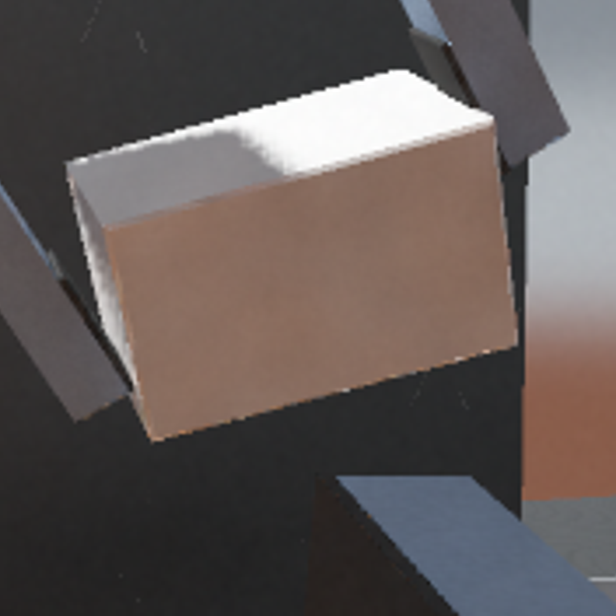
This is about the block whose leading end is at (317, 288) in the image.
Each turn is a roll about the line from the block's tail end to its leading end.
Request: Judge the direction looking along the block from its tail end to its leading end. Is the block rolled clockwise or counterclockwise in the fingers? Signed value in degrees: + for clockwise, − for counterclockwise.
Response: -17.7
